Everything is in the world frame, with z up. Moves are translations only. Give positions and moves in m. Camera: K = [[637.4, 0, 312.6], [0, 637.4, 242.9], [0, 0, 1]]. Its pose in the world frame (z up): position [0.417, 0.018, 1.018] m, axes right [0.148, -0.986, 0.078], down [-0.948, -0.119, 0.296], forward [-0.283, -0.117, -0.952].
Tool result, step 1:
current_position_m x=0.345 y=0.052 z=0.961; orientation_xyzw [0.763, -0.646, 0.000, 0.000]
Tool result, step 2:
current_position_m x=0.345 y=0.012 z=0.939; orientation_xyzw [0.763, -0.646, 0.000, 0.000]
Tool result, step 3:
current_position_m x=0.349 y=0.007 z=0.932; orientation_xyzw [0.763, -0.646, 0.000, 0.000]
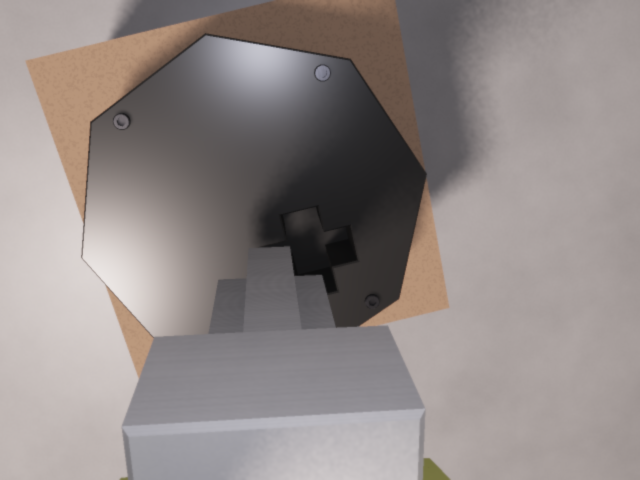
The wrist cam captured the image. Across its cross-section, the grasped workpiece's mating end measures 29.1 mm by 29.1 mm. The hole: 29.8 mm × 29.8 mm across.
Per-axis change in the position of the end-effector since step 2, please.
x=0.004 y=-0.005 z=-0.007
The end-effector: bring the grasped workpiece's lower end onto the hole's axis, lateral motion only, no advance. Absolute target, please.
x=0.354 y=-0.005 z=0.932
